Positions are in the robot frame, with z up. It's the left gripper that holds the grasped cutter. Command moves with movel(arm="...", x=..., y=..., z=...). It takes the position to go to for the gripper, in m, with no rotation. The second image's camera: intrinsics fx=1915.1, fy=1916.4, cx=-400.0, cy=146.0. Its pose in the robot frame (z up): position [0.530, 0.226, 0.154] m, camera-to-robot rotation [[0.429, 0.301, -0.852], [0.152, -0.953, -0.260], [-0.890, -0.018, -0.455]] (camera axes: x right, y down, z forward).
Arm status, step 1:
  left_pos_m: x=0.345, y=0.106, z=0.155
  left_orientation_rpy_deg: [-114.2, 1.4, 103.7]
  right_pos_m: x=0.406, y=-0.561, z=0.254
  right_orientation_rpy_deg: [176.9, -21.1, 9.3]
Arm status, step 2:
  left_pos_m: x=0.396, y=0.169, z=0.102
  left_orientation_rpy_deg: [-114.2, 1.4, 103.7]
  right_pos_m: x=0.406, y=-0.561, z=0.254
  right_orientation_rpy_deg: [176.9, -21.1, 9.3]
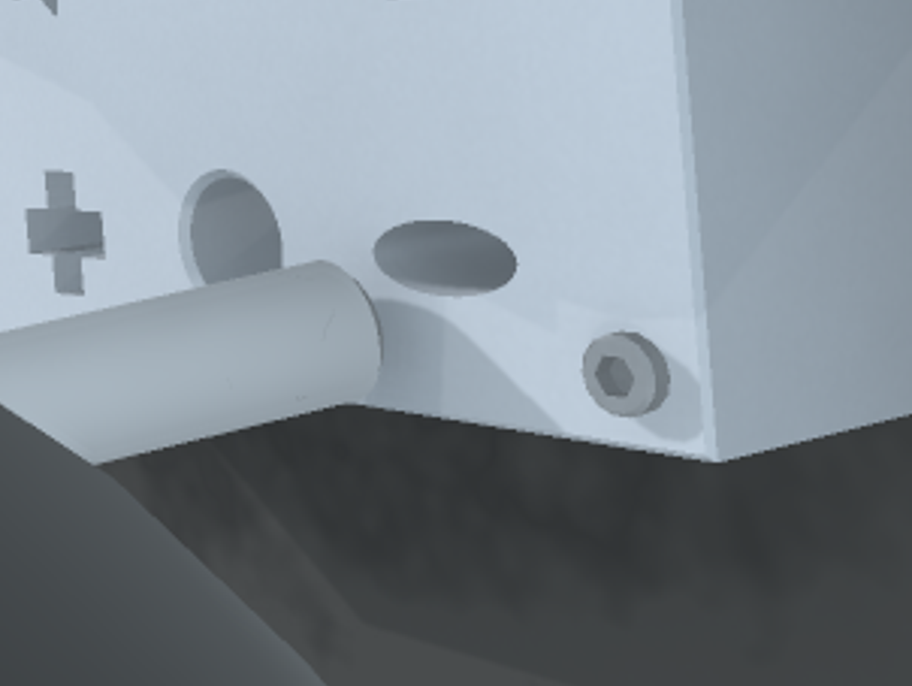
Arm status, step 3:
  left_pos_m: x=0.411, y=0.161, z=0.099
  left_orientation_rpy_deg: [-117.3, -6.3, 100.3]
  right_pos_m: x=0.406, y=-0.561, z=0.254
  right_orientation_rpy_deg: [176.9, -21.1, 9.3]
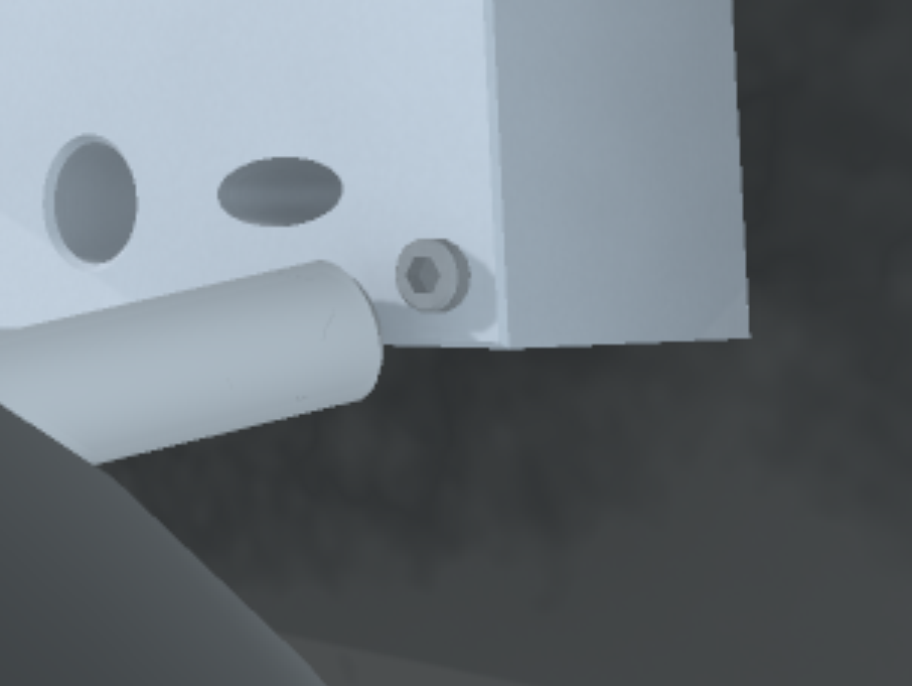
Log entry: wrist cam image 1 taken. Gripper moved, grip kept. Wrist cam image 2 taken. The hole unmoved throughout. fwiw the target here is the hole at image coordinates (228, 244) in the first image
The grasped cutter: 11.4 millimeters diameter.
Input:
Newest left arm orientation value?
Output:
[-117.3, -6.3, 100.3]
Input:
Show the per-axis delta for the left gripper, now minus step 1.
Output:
x=0.066, y=0.055, z=-0.056
